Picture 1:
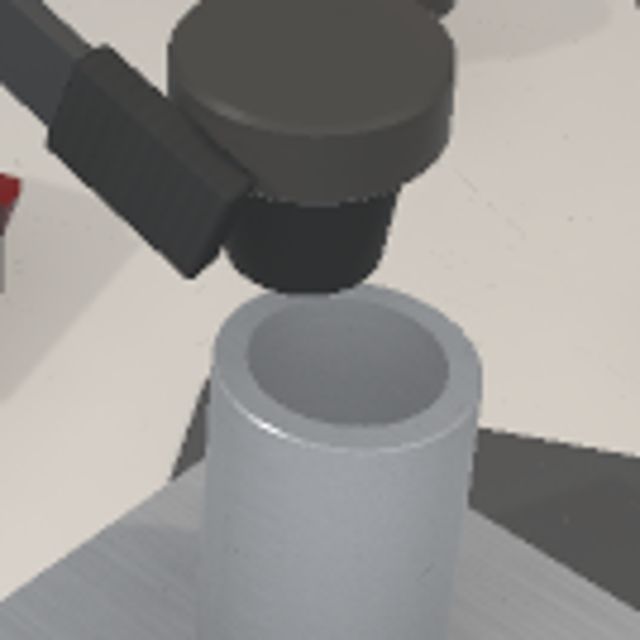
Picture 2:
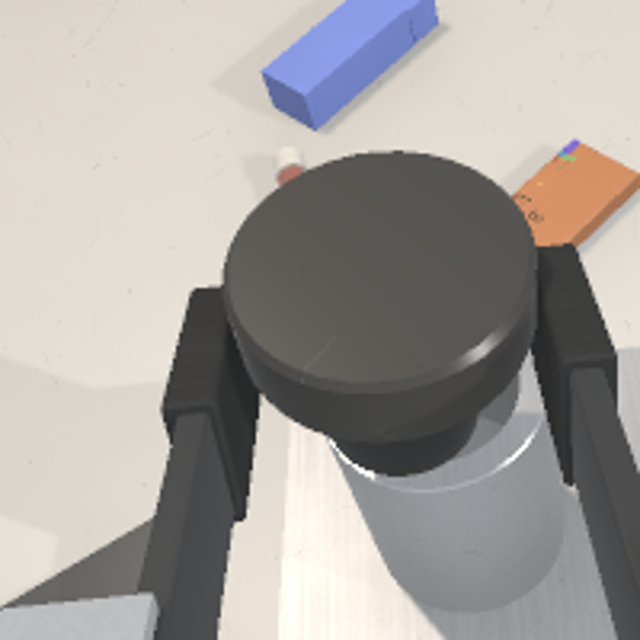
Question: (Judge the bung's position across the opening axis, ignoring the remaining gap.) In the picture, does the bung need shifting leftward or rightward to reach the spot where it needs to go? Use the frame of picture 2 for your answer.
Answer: It needs shifting rightward.
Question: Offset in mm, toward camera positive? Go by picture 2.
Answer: 11 mm
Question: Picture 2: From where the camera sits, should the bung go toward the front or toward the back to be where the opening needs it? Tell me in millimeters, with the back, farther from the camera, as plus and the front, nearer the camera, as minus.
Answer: +11 mm
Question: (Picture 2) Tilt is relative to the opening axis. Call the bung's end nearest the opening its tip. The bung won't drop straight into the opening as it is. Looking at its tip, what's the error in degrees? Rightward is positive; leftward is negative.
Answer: -5°
